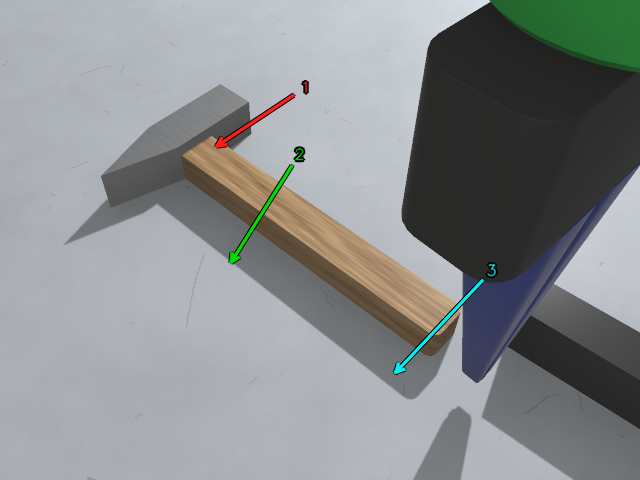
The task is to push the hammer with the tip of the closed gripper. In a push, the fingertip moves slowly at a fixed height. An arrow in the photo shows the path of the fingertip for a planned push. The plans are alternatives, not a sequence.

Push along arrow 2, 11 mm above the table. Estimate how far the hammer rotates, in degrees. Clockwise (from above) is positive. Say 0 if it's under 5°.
36

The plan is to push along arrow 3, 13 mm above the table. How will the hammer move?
It slides, and turns clockwise by about 15° (seen from above).
